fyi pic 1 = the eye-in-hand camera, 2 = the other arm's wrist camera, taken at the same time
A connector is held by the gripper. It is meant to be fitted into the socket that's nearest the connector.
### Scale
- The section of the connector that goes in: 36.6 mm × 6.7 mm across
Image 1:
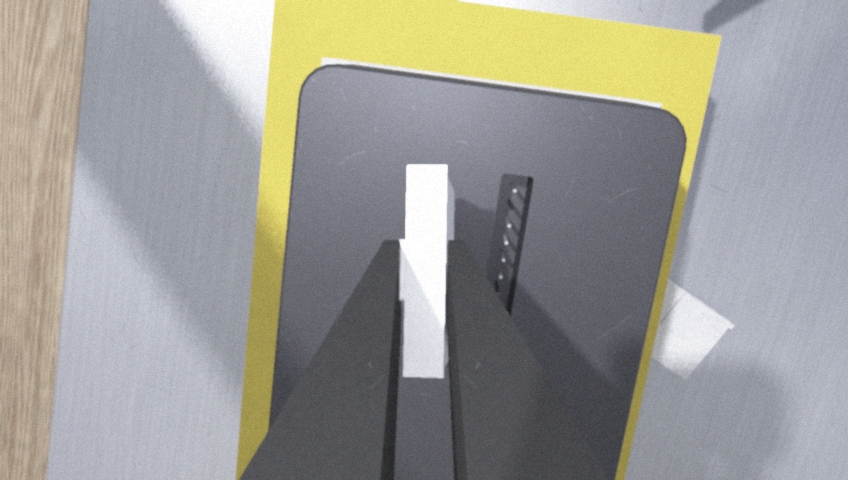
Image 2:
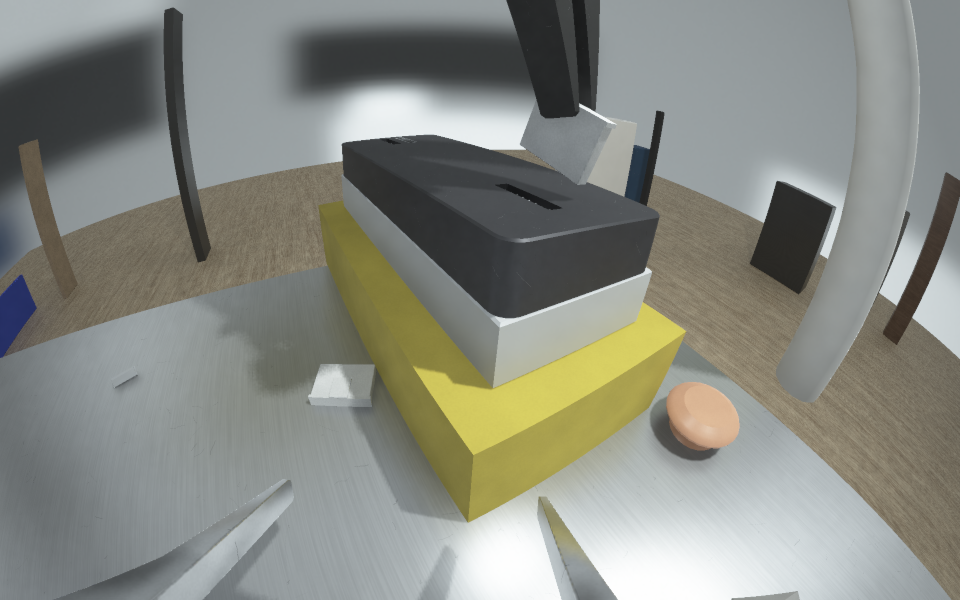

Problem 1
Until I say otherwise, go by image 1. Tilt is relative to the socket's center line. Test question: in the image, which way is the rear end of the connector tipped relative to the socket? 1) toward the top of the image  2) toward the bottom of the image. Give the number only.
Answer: 1
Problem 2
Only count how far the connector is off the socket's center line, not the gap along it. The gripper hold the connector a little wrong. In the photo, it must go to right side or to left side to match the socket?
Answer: Right side
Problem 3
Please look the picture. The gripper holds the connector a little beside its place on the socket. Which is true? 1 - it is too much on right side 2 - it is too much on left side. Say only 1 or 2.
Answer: 2
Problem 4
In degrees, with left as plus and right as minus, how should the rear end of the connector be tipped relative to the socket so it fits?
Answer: -3.3°
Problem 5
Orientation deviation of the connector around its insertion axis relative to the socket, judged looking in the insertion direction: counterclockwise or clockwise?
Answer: counterclockwise
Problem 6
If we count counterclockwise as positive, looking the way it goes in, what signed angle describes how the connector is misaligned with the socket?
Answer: 7.7°
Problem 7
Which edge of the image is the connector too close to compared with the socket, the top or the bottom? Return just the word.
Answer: bottom
